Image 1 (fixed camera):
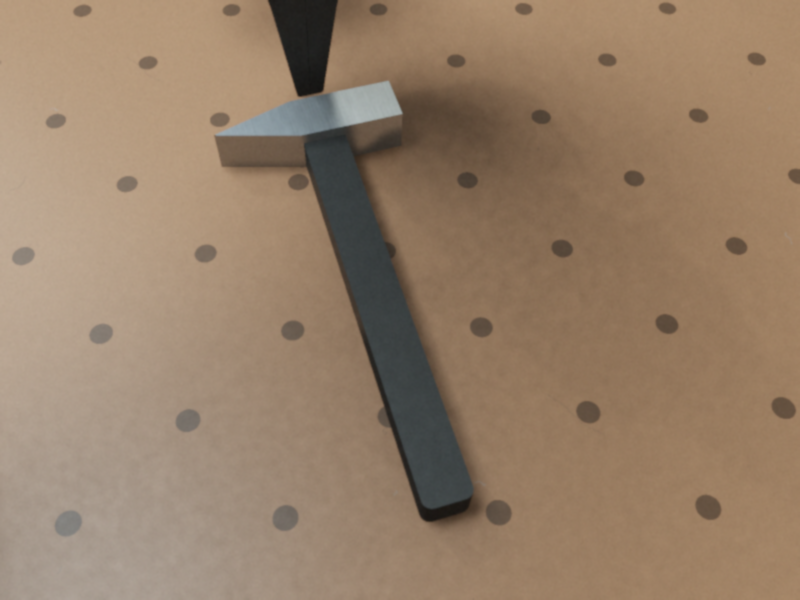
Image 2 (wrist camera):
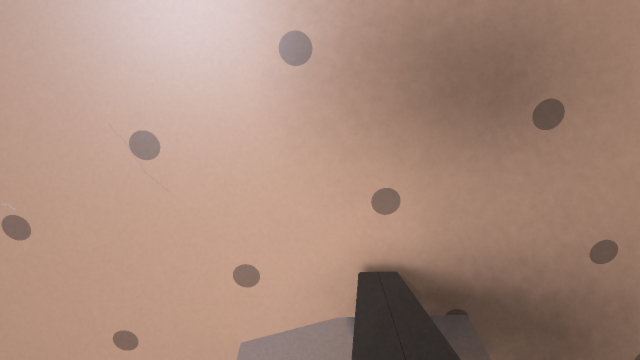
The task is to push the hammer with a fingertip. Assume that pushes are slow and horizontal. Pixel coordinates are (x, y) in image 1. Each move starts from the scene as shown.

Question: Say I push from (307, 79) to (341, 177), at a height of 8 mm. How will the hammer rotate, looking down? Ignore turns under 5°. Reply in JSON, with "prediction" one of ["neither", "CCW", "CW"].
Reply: {"prediction": "neither"}

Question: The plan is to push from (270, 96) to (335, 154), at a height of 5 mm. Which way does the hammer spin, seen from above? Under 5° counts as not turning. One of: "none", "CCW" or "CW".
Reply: none

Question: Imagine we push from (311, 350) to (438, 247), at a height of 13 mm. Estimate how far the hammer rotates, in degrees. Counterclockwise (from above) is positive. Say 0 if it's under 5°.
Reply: 32

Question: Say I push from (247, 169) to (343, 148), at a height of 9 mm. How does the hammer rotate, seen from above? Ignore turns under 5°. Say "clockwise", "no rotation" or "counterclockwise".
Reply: no rotation

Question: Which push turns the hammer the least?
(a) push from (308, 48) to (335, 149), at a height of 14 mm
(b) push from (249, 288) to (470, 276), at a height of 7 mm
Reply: (a)

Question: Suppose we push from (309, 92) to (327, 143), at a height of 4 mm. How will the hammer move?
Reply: It slides along with almost no turn.

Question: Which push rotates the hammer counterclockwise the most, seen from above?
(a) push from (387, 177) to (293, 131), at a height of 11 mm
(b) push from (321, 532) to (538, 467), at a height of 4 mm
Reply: (b)
